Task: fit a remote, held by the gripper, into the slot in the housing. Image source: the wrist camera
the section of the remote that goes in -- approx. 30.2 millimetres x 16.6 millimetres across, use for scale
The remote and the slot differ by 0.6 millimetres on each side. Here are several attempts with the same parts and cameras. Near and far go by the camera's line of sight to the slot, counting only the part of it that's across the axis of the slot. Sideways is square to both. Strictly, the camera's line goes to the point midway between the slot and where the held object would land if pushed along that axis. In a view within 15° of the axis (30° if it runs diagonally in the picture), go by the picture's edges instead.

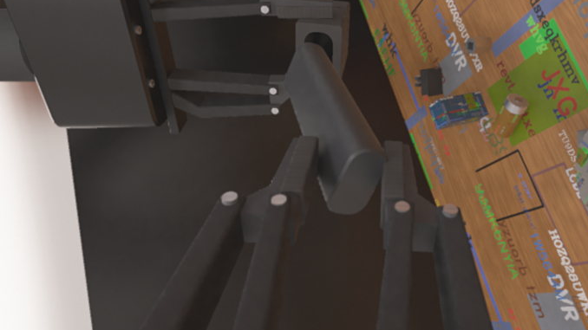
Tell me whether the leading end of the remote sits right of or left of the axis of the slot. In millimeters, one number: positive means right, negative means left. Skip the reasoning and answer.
-4.9
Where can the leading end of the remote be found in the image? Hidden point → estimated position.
(304,67)
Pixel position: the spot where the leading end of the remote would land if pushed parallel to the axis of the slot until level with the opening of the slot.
(312,49)
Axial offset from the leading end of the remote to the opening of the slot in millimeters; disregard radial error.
28.2 mm

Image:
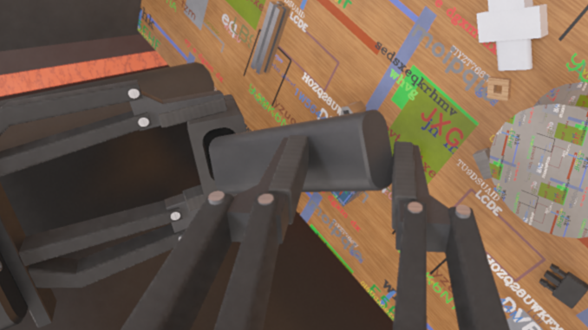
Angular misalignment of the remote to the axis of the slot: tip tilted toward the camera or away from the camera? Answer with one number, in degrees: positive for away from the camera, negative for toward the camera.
15
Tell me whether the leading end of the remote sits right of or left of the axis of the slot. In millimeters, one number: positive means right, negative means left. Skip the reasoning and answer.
0.1
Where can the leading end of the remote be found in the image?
(226,164)
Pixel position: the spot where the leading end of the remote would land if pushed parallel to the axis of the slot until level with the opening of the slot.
(224,159)
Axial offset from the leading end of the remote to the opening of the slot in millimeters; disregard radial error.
8.6 mm

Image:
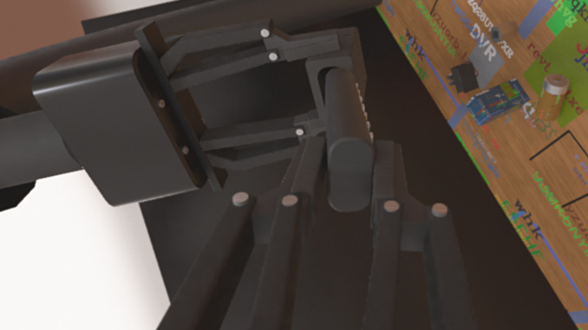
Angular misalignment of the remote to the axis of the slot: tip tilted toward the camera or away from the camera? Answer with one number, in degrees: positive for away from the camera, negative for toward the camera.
11
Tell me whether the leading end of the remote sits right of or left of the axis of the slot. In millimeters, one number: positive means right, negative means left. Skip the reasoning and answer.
3.3
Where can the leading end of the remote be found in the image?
(339,92)
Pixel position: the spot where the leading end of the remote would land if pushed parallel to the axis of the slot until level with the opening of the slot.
(341,83)
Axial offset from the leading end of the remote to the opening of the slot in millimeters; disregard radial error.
12.5 mm

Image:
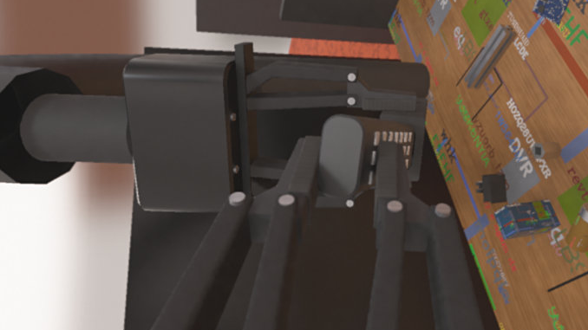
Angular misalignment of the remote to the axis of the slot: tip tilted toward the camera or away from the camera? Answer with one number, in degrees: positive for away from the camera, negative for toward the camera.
14
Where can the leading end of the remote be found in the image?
(399,147)
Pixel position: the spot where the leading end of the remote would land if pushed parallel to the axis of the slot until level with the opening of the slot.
(400,142)
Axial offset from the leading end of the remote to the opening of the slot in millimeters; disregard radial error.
8.8 mm

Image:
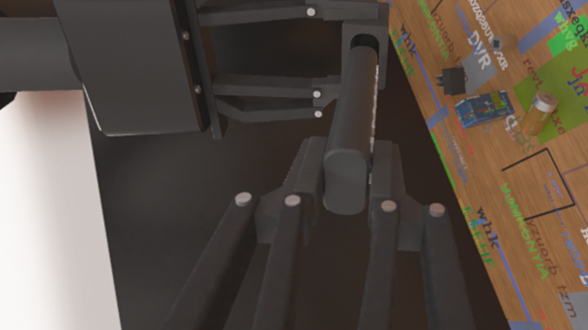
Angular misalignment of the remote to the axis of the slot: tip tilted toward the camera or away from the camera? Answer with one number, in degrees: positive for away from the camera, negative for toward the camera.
0
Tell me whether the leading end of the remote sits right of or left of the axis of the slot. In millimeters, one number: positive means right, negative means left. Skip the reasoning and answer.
0.0
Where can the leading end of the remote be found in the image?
(362,70)
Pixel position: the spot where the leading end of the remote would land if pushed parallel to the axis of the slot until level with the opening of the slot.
(364,58)
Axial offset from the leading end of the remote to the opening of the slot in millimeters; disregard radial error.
19.3 mm

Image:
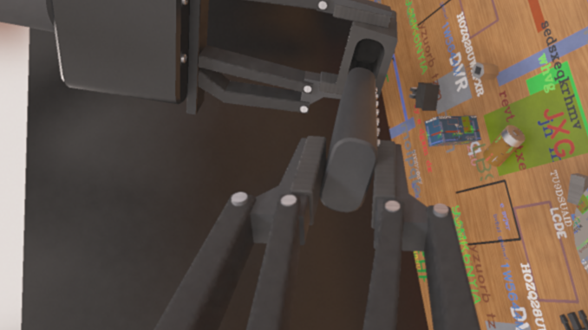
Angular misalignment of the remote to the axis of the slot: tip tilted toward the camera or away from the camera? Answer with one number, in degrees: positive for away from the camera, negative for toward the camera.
9
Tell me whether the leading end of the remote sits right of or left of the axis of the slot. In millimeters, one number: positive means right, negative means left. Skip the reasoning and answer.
-2.6
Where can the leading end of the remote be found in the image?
(357,92)
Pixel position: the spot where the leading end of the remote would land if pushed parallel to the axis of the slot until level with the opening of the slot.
(358,83)
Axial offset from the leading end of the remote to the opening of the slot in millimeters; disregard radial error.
11.7 mm

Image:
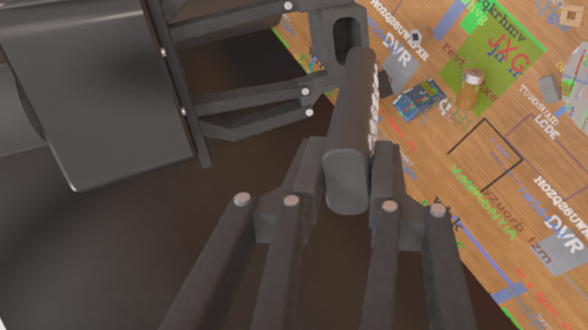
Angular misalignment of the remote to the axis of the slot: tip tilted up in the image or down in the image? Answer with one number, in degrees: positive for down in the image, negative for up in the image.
-6
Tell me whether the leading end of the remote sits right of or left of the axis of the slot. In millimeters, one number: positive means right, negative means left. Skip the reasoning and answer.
1.1
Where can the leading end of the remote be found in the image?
(363,70)
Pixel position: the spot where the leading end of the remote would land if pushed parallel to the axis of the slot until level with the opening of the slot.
(350,57)
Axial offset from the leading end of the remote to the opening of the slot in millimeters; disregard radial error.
28.9 mm
